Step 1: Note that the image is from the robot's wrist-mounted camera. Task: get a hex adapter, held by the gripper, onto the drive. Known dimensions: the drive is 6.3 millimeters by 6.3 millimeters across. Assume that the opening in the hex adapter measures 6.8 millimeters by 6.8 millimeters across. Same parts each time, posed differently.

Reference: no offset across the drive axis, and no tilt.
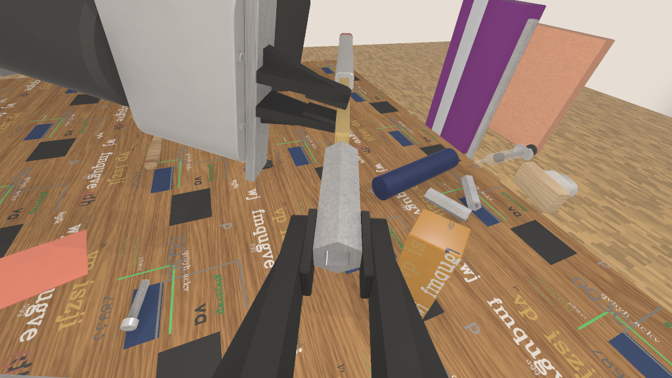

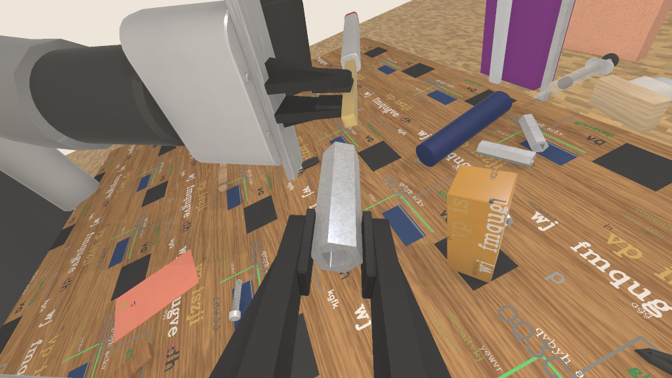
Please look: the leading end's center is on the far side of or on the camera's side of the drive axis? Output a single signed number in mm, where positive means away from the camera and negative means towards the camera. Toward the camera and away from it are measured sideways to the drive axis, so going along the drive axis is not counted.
0.8

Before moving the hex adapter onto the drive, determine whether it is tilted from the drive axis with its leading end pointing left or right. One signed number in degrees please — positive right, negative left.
-1

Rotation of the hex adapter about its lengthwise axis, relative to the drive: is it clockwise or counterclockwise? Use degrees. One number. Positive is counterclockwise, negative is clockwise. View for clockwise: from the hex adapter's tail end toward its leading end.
0

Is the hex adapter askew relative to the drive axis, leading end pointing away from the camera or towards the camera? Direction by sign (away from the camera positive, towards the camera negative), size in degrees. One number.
4

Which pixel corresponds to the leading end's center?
(341, 156)

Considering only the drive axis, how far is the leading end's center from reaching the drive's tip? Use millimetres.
23.8 mm

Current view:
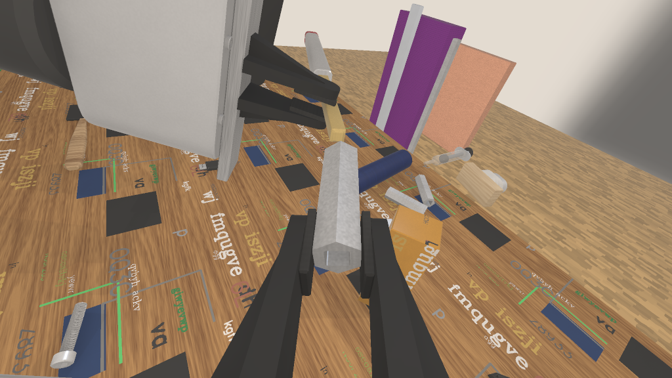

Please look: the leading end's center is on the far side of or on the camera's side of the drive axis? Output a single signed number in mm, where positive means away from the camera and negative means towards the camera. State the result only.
1.8

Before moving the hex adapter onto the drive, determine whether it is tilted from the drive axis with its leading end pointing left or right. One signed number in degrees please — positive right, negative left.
10

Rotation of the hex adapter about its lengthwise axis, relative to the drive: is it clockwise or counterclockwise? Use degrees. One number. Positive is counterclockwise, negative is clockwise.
11

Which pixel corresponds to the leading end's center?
(341, 156)

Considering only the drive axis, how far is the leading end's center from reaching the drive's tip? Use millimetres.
11.6 mm

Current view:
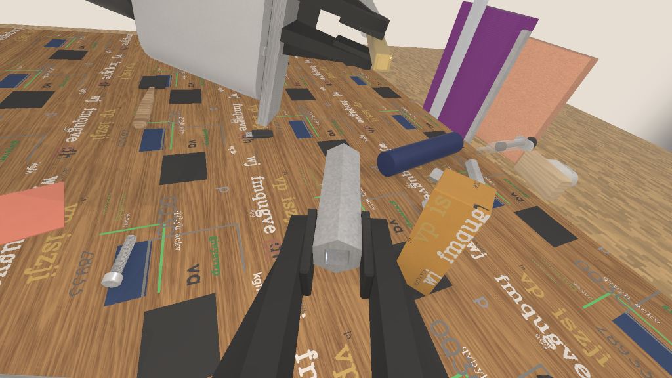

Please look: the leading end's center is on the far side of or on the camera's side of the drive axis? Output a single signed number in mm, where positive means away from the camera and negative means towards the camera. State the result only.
27.3

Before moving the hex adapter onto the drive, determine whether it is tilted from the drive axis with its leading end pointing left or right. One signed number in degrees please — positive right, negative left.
1

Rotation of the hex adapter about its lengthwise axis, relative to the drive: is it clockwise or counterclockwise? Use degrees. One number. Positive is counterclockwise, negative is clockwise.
4

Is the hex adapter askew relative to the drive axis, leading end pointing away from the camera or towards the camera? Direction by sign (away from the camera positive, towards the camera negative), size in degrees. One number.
2

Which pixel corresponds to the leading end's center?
(342, 158)

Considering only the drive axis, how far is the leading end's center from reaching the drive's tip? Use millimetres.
21.7 mm

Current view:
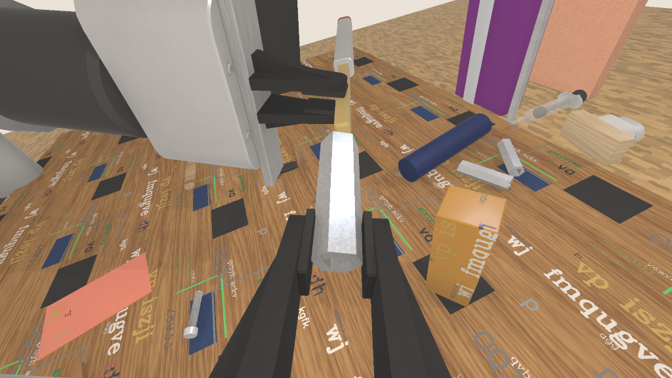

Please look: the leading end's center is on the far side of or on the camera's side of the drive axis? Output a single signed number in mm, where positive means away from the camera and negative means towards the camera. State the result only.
-0.7

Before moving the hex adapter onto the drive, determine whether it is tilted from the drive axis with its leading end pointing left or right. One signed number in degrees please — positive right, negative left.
-1

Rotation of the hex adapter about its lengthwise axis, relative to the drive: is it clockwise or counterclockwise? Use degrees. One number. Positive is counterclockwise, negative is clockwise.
8

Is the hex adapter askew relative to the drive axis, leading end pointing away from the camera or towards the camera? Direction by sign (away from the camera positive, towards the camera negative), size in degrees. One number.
-7

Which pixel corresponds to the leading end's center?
(339, 144)

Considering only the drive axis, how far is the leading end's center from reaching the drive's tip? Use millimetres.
11.0 mm

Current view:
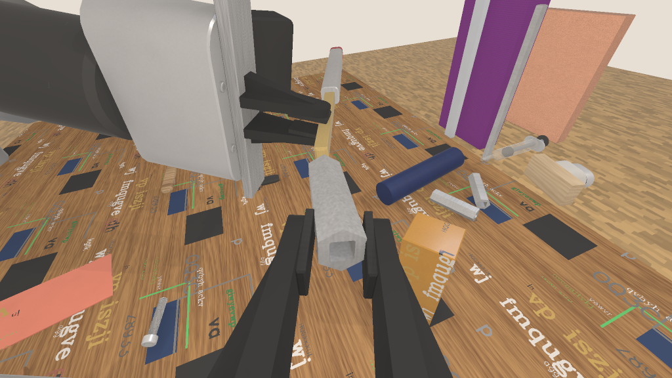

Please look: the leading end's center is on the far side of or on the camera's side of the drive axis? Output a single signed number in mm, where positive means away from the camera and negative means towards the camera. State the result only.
-1.1

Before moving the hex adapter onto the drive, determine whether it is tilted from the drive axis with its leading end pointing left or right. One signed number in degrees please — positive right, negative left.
-9

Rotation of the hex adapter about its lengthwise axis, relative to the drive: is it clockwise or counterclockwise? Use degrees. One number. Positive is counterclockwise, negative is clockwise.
-6

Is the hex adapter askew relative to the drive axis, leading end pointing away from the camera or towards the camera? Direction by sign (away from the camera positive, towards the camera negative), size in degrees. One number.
11

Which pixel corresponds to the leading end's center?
(324, 170)

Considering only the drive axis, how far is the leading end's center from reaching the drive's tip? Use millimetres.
13.1 mm

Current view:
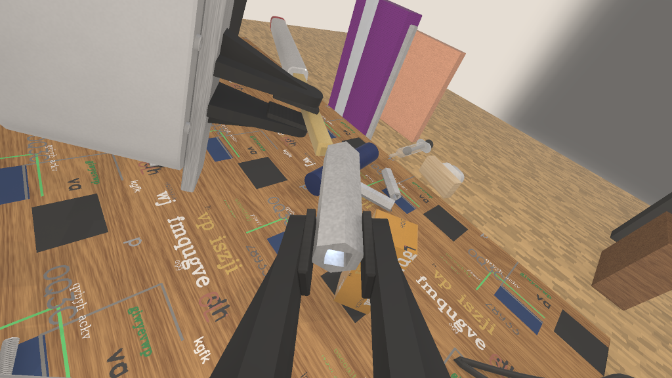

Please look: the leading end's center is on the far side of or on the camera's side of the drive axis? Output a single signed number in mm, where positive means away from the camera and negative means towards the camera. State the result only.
2.9

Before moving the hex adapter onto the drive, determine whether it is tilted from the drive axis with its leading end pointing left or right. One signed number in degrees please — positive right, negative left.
15

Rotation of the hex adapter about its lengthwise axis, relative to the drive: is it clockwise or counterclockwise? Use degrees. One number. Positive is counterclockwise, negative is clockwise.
-1

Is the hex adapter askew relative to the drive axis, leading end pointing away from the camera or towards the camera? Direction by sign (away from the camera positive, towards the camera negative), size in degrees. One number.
10

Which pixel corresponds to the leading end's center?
(341, 156)

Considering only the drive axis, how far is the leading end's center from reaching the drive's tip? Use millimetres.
2.9 mm

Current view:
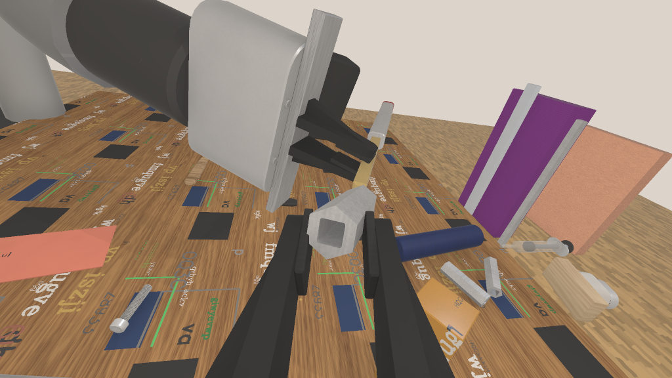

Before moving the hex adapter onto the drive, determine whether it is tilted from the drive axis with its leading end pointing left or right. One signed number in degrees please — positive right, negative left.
6

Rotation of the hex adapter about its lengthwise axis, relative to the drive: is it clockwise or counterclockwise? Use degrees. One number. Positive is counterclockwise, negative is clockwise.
4

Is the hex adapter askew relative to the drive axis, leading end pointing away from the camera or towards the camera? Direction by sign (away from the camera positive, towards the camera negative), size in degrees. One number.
20

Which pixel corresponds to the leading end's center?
(360, 201)

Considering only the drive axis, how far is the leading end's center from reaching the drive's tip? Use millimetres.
9.0 mm
